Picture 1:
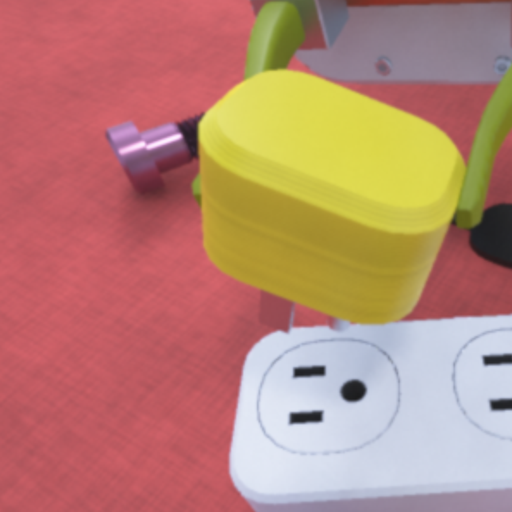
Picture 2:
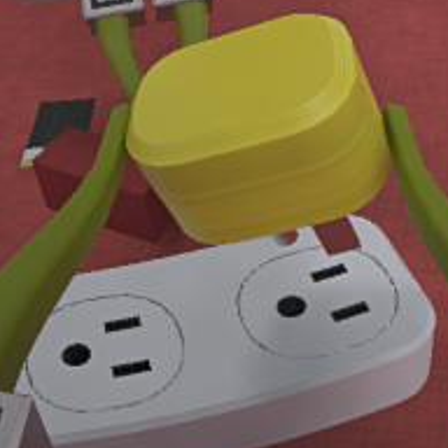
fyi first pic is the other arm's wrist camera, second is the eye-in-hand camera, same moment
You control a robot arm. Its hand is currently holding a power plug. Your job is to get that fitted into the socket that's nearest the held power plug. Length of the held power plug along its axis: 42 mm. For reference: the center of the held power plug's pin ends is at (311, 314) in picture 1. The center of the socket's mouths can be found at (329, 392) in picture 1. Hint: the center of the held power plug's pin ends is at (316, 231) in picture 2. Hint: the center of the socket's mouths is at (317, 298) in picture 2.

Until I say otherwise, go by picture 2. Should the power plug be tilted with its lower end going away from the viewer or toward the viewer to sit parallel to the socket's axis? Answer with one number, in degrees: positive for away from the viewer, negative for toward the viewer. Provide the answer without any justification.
-6
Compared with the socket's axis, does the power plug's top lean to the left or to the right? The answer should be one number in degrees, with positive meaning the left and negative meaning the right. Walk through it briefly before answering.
Lower end at (316, 231)
30 mm back along its center line: (259, 128)
If it were straight, that would be at (307, 108)
The difference has a component of 49.3 px to the left
At about 5.99 px/mm, that's 49.3 / 5.99 = 8.2 mm
Its top leans asin(8.2 / 30) = 16° that way, so its lower end points to the right
Answer: +16
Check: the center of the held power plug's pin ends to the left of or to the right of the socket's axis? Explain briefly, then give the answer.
Lower end at (316, 231), socket at (317, 298)
Gap along the axis ≈ 25.6 mm
Pushed straight in, it lands at (322, 310)
Its miss has a component of 4.3 px to the right
Scale that way ≈ 4.68 px/mm
Offset = 4.3 / 4.68 = 0.9 mm
Answer: right
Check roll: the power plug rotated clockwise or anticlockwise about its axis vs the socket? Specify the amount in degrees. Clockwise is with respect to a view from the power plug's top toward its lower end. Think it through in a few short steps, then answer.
Across its lower end, its midline runs from (276, 241) to (357, 220)
Matched to the socket, that would run from (278, 250) to (354, 211)
So it's rolled about 18° clockwise
Answer: clockwise, 18°
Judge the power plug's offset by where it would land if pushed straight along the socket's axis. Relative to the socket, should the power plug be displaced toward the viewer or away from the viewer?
Away from the viewer
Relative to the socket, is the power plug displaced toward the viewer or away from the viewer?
Toward the viewer
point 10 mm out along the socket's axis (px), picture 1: (322, 369)
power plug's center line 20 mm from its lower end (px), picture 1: (324, 243)
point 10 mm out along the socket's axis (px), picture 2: (314, 270)
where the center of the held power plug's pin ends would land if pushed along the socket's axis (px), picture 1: (330, 379)
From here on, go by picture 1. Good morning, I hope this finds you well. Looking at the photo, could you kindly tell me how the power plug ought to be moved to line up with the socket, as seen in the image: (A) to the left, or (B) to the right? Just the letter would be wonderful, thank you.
A
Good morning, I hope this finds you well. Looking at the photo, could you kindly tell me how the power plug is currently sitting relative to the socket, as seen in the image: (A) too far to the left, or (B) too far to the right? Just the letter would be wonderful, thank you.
B
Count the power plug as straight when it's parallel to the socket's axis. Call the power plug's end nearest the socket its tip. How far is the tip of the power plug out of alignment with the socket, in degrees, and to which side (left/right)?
16 degrees, left
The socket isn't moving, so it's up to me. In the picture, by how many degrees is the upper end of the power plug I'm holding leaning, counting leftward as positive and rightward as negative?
-16°
